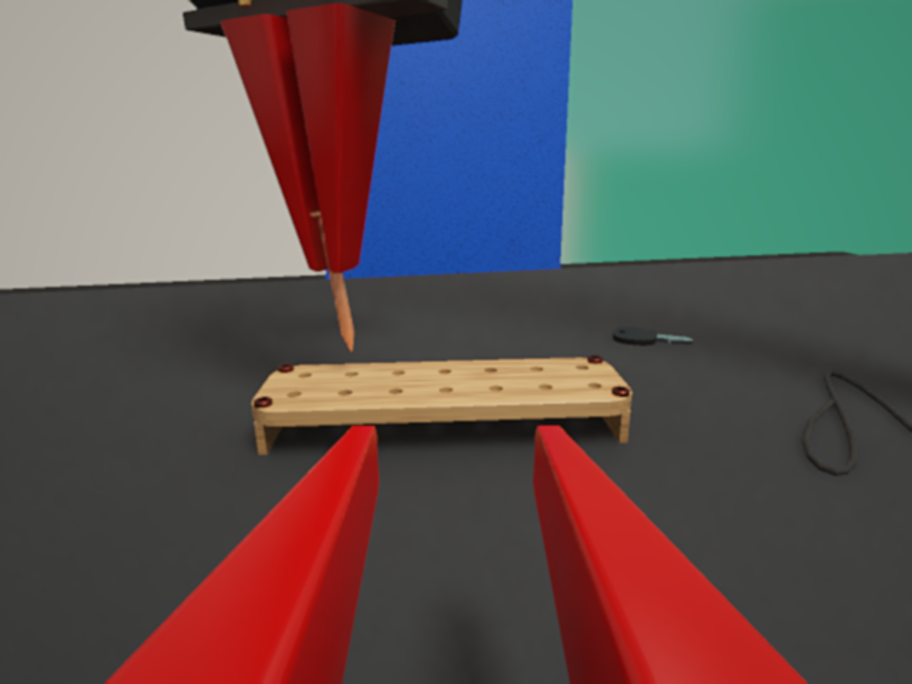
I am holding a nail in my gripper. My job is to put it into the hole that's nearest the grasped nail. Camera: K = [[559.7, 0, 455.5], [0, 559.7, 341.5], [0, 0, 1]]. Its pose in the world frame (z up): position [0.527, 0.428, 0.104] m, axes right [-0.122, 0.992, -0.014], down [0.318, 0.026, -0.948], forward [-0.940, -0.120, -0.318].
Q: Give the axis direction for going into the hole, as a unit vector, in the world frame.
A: [0.00, 0.00, -1.00]

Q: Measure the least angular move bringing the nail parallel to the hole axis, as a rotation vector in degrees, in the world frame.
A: [-6, -2, 0]

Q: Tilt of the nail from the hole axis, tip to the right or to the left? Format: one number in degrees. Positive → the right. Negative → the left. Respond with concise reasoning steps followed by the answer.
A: Tip at (351, 350)
30 mm back along its center line: (336, 278)
If it were straight, that would be at (345, 277)
The difference has a component of 9.3 px to the left
At about 2.65 px/mm, that's 9.3 / 2.65 = 3.5 mm
Its tail end leans asin(3.5 / 30) = 7° that way, so its tip points to the right
Answer: 7

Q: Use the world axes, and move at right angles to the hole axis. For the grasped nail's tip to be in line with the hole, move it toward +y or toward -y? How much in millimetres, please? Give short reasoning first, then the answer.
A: Move to the right ≈ -0.6 mm, along [-0.32, 0.95, 0.00]
Move away from the viewer ≈ 0.1 mm, along [-0.95, -0.32, 0.00]
y: -0.6 × 0.95 + 0.1 × -0.32 = -0.6 mm
Answer: -y, 0.6 mm

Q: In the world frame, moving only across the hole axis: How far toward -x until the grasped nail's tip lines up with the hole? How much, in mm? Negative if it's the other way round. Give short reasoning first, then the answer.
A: Move to the right ≈ -0.6 mm, along [-0.32, 0.95, 0.00]
Move away from the viewer ≈ 0.1 mm, along [-0.95, -0.32, 0.00]
x: -0.6 × -0.32 + 0.1 × -0.95 = 0.1 mm
Answer: -0.1

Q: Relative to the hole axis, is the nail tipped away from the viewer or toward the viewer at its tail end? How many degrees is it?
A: 0 degrees

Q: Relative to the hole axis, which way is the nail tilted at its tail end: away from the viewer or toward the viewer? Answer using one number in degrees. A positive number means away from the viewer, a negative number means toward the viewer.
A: 0

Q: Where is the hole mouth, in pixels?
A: (351, 374)

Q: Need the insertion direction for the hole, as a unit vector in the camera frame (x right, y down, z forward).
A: [0.01, 0.95, 0.32]

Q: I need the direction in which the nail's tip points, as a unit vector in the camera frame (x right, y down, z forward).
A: [0.13, 0.93, 0.34]

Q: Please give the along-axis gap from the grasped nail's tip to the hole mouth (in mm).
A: 10.1 mm

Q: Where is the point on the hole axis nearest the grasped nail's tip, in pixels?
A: (350, 350)

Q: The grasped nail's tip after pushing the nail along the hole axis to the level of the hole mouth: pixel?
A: (353, 374)

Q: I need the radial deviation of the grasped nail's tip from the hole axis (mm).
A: 0.6 mm
